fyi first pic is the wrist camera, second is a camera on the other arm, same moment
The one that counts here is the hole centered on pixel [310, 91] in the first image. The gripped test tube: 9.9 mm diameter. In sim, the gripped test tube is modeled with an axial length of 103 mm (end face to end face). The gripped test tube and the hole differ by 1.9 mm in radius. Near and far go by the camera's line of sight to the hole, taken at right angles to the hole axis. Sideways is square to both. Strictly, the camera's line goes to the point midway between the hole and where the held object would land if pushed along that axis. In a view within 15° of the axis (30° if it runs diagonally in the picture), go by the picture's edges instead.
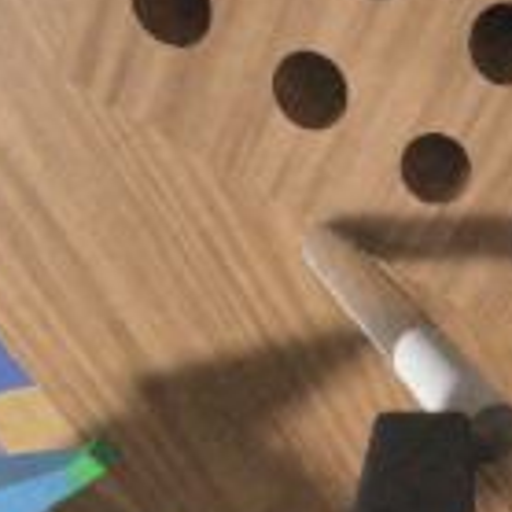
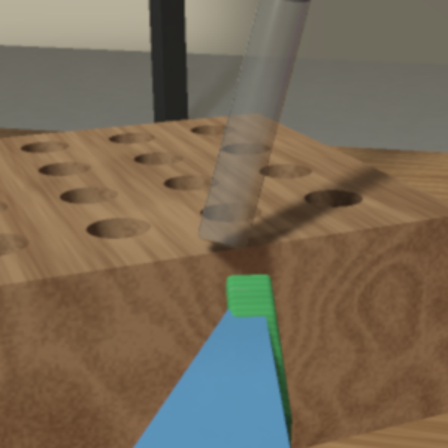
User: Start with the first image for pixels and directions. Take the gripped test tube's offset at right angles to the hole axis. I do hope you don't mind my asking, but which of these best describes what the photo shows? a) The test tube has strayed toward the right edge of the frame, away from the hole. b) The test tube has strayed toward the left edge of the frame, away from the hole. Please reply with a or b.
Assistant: a

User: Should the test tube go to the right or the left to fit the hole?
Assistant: It should go to the left.

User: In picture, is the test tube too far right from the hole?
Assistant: Yes

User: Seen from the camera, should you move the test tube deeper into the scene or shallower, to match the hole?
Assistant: Shallower

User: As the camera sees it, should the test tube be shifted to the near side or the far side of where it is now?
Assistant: the near side

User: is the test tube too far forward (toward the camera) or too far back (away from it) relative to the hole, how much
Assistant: too far back, 23.4 mm

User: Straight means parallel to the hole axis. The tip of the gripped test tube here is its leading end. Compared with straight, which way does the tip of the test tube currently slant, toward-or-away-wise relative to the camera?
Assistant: Away from the camera

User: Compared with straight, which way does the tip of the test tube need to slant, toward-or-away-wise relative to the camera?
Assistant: Toward the camera

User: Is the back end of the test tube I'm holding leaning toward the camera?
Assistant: Yes.

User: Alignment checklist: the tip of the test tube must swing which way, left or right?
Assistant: right
